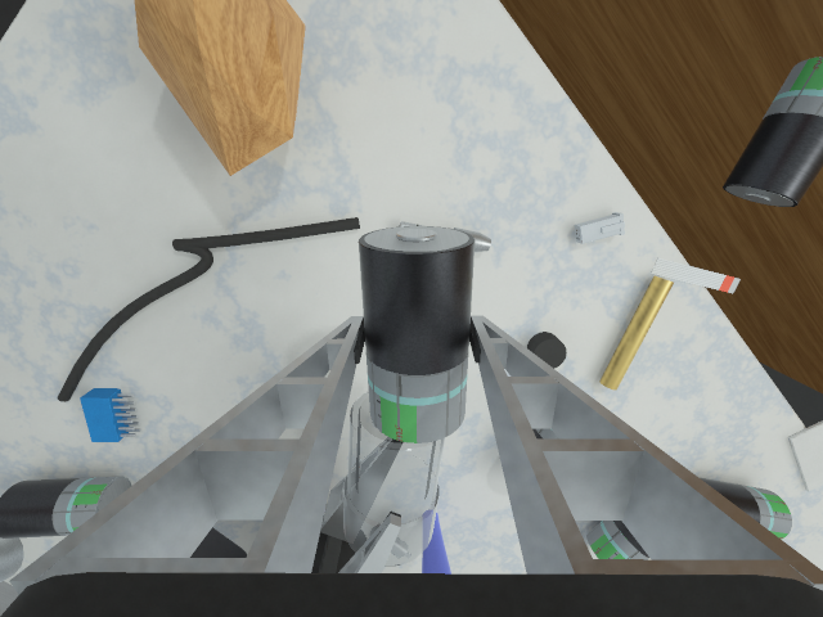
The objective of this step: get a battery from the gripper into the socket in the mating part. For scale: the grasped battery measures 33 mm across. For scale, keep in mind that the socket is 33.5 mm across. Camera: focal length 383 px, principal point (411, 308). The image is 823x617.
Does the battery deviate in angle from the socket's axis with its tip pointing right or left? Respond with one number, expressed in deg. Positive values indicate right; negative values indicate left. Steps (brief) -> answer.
Tip at (417, 409)
50 mm back along its center line: (416, 273)
If it were straight, that would be at (433, 274)
The difference has a component of 17.0 px left
At about 3.37 px/mm, that's 17.0 / 3.37 = 5.0 mm
Its back end leans asin(5.0 / 50) = 6° that way, so its tip points right
Answer: 6

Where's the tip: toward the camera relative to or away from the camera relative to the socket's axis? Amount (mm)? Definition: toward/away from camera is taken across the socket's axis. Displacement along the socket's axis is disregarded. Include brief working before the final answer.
Tip at (417, 409), socket at (399, 413)
Gap along the axis ≈ 17.9 mm
Pushed straight in, it lands at (412, 448)
Its miss has a component of 33.3 px toward the camera
Scale that way ≈ 1.78 px/mm
Offset = 33.3 / 1.78 = 18.7 mm
Answer: toward, 18.7 mm
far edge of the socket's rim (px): (402, 389)
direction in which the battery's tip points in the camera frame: [0.01, 0.91, 0.41]
